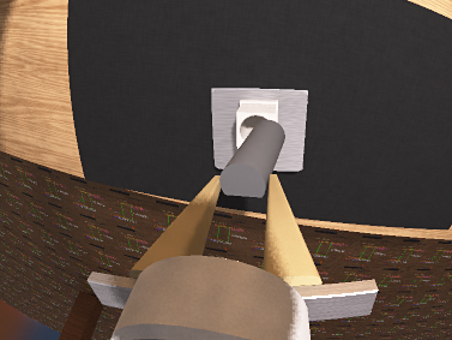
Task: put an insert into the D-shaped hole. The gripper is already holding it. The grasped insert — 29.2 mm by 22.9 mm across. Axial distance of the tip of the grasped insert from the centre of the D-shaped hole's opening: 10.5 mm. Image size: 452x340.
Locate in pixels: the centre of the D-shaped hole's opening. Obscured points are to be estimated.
(255,131)
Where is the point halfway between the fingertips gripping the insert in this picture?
(245,177)
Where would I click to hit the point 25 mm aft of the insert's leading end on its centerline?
(262,146)
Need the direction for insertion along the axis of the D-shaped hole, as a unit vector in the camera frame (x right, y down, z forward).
[-0.04, -0.40, 0.92]
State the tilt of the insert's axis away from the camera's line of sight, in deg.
24°
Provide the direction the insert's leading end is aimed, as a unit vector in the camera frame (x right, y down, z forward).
[0.13, -0.41, 0.90]
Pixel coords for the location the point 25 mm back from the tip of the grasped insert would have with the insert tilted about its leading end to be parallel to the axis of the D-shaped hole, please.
(267,146)
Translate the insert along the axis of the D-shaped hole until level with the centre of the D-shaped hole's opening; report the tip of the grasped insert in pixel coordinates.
(269,131)
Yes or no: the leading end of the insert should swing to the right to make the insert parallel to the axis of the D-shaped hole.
No
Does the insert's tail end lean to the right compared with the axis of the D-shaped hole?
No
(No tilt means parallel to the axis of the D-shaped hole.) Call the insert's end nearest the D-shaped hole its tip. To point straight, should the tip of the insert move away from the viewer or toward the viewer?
away
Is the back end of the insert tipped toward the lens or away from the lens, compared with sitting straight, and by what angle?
Away from the lens, 3°
